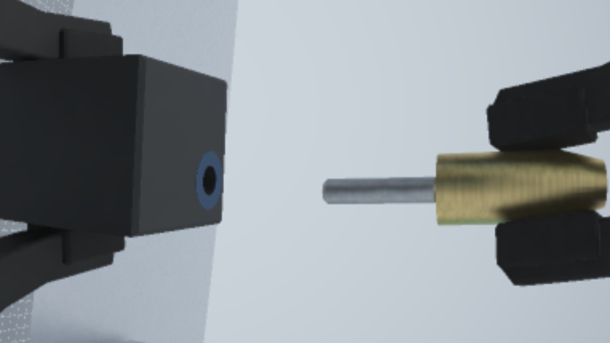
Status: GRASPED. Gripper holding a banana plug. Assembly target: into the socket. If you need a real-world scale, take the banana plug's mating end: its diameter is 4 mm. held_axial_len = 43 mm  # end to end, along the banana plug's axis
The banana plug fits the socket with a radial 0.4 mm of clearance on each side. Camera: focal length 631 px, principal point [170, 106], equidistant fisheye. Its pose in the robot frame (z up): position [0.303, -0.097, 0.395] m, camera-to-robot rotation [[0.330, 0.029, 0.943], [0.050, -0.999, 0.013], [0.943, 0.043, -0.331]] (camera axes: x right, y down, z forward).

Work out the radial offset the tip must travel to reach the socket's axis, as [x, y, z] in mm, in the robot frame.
[-6.3, 1.4, -1.2]
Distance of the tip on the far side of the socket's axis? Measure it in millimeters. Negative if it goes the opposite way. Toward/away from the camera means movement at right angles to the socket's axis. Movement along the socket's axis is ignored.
6.5
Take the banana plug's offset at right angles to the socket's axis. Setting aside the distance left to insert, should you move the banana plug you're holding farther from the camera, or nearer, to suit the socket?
Nearer
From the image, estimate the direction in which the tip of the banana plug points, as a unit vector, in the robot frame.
[0.17, -0.09, -0.98]
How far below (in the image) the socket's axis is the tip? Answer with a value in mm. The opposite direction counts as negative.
0.8
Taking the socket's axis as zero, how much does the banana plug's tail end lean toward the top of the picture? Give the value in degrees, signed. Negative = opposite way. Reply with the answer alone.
3
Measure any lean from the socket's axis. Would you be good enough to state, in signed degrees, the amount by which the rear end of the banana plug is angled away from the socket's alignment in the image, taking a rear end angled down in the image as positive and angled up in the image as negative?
-3°
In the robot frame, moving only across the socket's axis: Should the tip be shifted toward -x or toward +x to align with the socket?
-x
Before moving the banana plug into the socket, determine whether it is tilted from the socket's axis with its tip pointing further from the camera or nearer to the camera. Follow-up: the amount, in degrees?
nearer, 1°
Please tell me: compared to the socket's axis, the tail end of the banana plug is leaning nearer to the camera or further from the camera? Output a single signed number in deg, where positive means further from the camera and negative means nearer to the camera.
1
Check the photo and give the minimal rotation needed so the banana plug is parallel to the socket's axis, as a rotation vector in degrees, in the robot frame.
[3, -1, 1]
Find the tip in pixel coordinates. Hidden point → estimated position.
[324, 191]
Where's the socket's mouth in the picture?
[209, 180]
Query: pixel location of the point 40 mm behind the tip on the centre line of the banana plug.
[582, 184]
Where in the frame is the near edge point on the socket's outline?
[202, 180]
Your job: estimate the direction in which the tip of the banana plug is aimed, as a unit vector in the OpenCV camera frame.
[-0.87, 0.05, 0.48]
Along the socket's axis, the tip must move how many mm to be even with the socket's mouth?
17.0 mm
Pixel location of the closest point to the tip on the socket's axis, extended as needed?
[312, 185]
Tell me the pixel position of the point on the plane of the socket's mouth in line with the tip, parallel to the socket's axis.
[226, 186]
